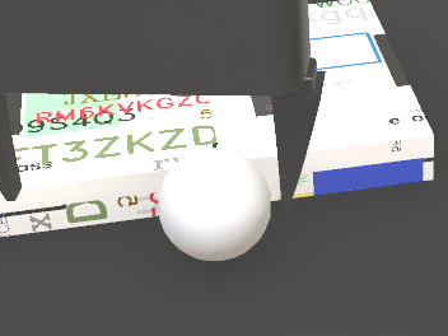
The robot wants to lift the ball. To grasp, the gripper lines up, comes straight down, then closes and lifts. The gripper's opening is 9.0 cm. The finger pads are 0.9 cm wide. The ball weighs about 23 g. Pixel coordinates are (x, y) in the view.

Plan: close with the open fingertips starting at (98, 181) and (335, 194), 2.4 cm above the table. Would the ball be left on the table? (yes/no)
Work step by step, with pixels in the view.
Way in: clear.
The fingers overlap it by 1.7 cm from their tips.
Width at the pads: 3.9 cm
Once gripped, the pads press on it about 15° from head-on.
Weight: about 23 g
Center of mass: (214, 204), 0.5 cm horizontally from the middle of where it's gripped
The pads can hold that.
Answer: no
